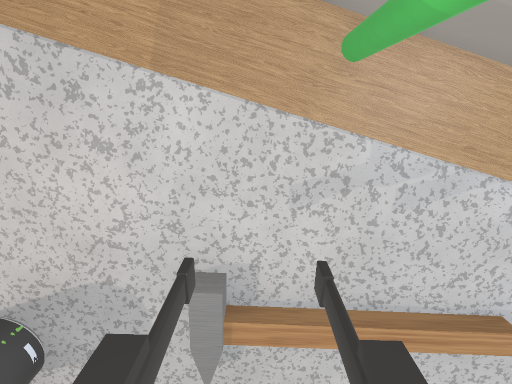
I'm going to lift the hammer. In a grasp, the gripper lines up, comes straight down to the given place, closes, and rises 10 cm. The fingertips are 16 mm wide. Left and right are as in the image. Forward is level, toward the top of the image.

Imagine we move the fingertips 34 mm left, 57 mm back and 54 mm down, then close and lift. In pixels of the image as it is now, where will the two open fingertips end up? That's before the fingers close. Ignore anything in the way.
(173, 291) and (256, 293)

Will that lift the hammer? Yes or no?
Yes
